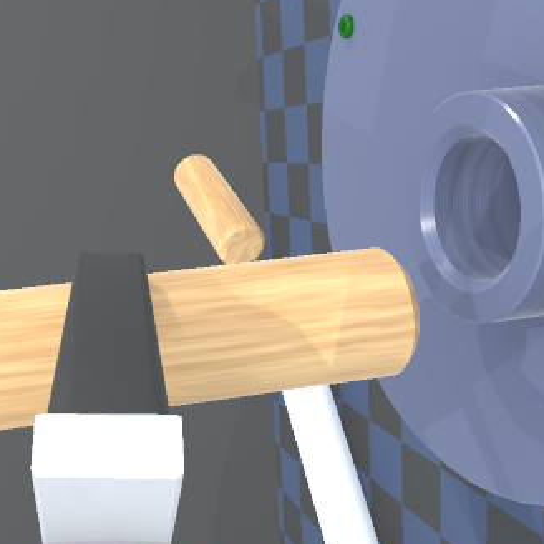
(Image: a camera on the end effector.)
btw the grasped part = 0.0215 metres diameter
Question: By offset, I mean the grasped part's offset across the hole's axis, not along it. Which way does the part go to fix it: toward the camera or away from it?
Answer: Toward the camera, 3.7 mm.
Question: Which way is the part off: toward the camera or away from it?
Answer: Away from the camera, 3.7 mm.
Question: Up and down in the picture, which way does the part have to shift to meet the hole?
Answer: Up
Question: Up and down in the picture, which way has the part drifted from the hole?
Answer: Down
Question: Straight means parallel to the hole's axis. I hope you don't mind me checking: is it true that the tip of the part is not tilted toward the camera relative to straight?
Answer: No
